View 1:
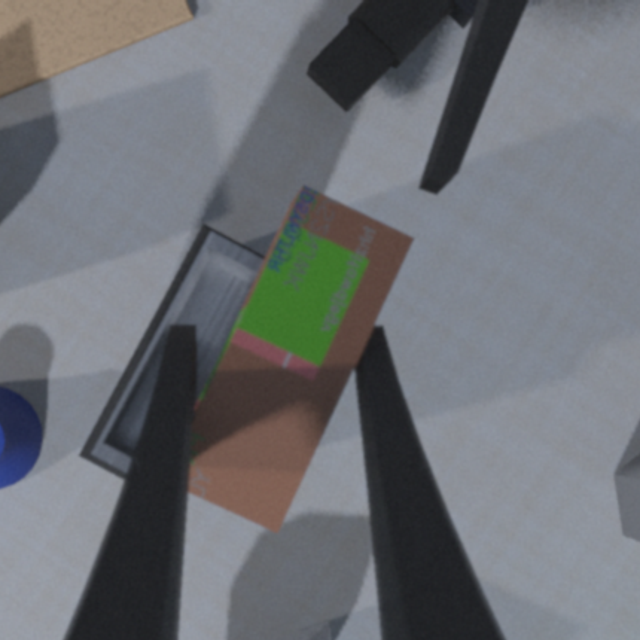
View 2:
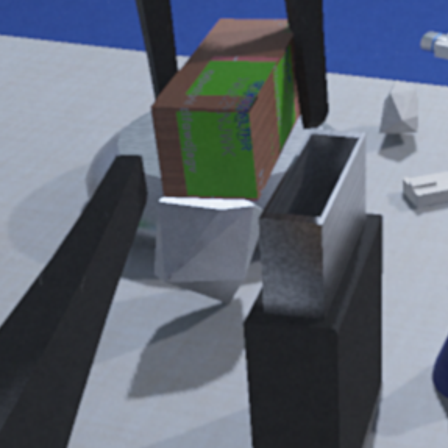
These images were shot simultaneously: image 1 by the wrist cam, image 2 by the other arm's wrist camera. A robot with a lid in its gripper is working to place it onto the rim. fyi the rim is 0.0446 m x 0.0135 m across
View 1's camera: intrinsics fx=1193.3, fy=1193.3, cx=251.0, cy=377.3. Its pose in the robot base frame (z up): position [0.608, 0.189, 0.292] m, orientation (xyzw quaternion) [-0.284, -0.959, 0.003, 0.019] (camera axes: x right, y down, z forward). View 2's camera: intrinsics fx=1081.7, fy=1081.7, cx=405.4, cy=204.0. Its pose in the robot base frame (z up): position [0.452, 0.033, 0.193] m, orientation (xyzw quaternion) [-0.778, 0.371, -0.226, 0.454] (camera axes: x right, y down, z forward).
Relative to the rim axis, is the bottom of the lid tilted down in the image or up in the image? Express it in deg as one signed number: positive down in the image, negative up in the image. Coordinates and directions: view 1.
-1.1
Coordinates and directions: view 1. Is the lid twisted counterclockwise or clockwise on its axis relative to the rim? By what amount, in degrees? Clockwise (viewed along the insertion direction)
3.1° counterclockwise
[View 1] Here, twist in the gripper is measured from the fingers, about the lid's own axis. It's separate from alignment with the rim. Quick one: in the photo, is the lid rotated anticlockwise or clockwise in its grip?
It's rotated clockwise in its grip.
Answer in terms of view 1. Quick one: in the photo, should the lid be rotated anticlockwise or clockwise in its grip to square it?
It should be rotated anticlockwise in its grip.
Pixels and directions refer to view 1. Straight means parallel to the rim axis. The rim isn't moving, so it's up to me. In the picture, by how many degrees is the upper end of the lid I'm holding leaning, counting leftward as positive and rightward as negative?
-2.0°
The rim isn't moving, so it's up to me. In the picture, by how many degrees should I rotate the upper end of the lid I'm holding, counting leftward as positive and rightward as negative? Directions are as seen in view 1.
2.0°
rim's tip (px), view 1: [185, 360]
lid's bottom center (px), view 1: [278, 360]
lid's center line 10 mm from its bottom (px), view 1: [284, 359]
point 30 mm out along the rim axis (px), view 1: [180, 354]
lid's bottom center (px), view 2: [242, 145]
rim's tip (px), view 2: [316, 172]
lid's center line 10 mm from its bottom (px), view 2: [237, 102]
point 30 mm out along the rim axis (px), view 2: [312, 45]
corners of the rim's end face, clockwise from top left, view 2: [310, 128], [365, 133], [322, 224], [258, 217]
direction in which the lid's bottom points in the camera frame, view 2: [0.02, 0.88, 0.48]
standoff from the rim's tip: 8.8 mm
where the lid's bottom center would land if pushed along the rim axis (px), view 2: [244, 181]
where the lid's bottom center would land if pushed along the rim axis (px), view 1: [276, 362]
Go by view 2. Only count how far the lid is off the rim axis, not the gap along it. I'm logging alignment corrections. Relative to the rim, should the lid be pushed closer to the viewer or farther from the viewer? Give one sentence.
It should be pushed farther from the viewer.
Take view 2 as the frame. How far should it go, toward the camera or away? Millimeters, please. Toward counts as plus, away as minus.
-2.9 mm
